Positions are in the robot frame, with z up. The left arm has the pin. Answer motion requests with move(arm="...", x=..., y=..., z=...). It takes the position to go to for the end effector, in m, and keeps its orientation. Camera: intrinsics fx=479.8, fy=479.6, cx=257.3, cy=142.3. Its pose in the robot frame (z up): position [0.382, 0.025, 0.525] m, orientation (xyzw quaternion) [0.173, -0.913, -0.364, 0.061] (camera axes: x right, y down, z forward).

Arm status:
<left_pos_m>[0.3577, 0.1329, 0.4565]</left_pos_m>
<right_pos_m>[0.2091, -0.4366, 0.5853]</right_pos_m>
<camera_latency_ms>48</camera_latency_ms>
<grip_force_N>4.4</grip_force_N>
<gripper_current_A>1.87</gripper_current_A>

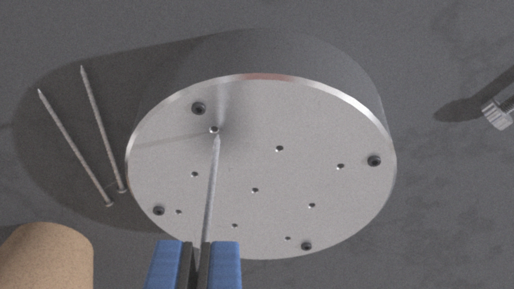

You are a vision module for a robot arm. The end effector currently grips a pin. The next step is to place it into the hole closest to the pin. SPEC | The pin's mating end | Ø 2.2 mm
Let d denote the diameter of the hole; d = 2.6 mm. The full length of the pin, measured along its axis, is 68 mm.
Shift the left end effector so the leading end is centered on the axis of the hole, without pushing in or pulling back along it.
move(arm="left", x=0.3591, y=0.1331, z=0.4565)

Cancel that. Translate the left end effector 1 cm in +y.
move(arm="left", x=0.3577, y=0.1429, z=0.4565)
